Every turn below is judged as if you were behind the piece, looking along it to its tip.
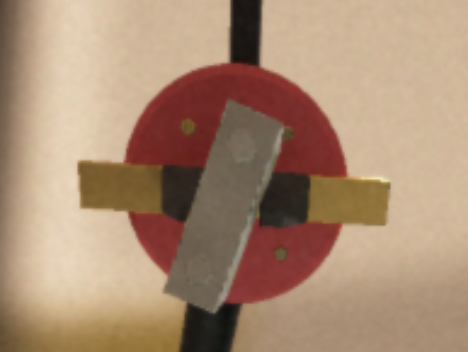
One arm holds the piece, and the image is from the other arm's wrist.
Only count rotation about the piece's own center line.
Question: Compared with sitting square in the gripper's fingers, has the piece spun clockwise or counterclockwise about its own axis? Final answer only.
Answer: counterclockwise
